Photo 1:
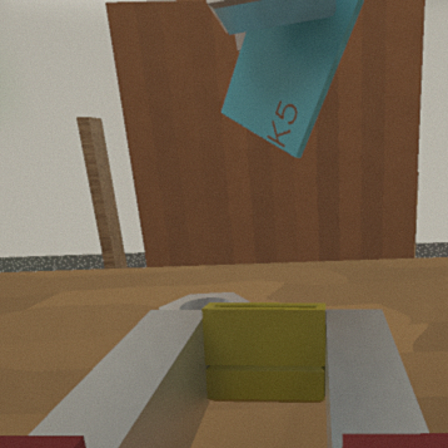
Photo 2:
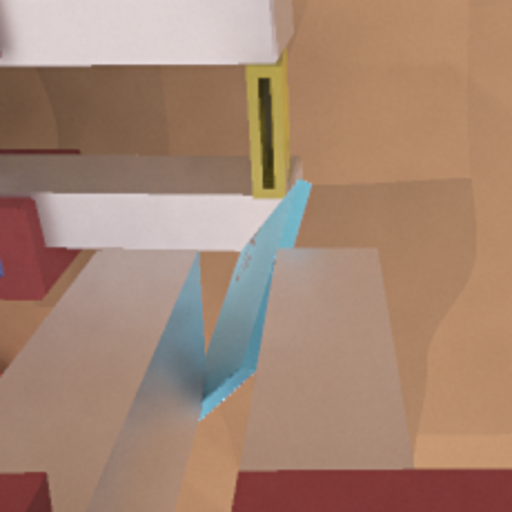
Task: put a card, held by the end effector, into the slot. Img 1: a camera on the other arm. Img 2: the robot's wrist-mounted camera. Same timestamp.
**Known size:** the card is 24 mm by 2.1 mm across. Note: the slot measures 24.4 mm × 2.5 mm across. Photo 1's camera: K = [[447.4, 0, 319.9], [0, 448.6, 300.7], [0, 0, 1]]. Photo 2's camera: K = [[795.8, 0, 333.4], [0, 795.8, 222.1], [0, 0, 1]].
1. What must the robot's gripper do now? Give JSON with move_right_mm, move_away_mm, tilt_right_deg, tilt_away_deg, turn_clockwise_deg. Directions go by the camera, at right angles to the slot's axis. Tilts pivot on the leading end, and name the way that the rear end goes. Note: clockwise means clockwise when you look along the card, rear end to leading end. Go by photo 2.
{"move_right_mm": -3.7, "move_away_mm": 1.6, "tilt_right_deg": 8, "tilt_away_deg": -26, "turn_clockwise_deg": -30}

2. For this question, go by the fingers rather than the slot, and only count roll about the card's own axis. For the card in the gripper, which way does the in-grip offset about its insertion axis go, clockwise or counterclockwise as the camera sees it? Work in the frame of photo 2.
clockwise
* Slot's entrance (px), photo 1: (265,305)
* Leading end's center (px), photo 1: (259,135)
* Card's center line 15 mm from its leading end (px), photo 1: (283,67)
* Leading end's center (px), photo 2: (274,218)
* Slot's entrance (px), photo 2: (266,135)
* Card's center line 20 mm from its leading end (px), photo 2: (240,324)
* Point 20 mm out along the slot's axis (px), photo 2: (259,175)
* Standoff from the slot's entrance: 39.2 mm
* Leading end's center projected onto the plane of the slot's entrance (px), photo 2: (285,131)
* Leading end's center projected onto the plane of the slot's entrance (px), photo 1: (264,302)
